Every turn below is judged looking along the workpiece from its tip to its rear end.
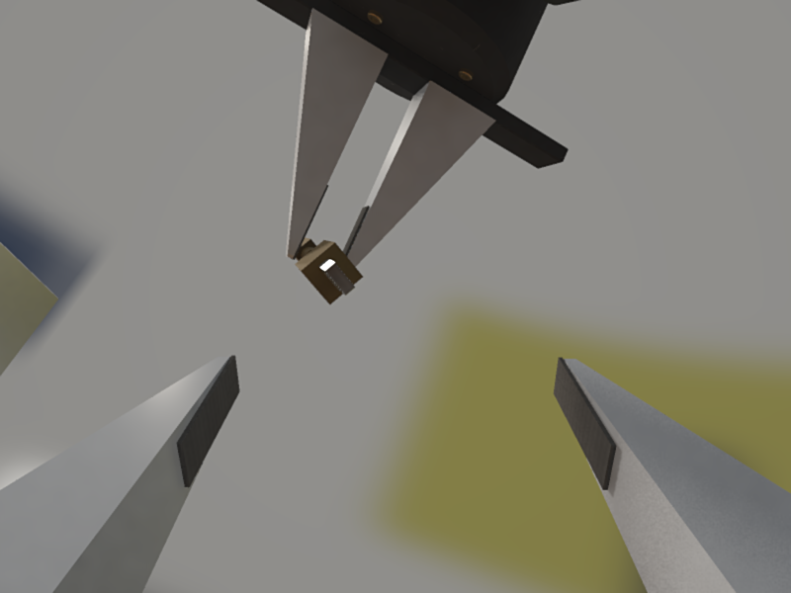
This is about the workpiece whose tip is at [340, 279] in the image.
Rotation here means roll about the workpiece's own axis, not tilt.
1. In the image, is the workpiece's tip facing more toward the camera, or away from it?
toward

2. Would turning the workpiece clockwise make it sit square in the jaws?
no
